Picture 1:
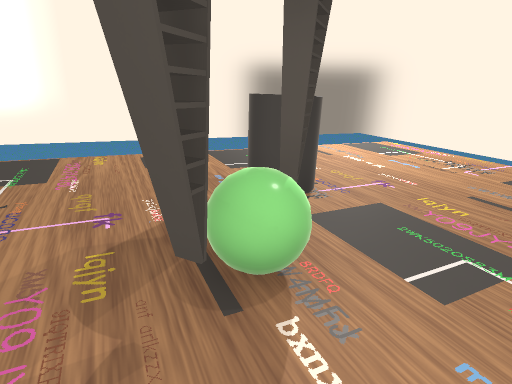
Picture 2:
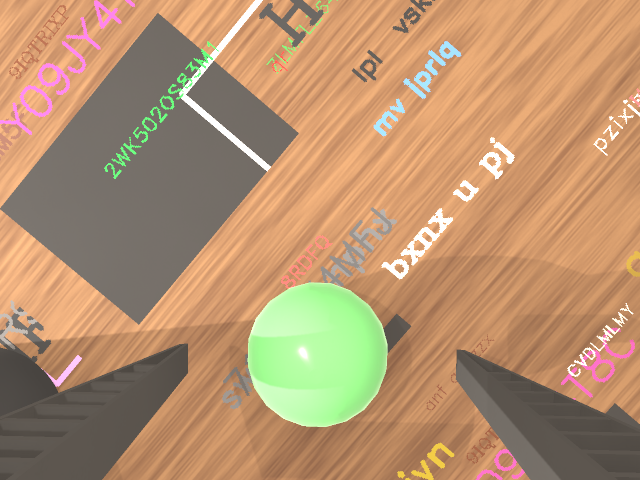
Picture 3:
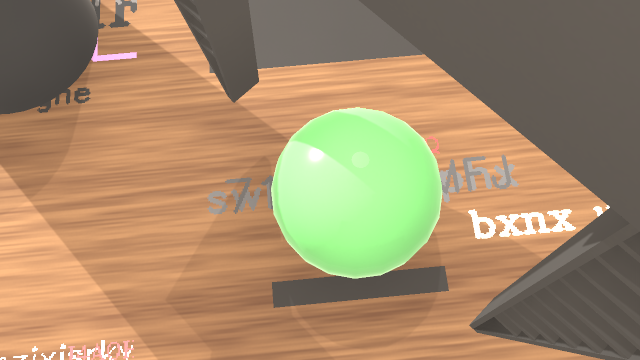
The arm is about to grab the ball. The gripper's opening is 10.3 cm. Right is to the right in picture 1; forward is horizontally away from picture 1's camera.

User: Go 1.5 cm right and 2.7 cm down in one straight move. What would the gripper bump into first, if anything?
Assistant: Nothing
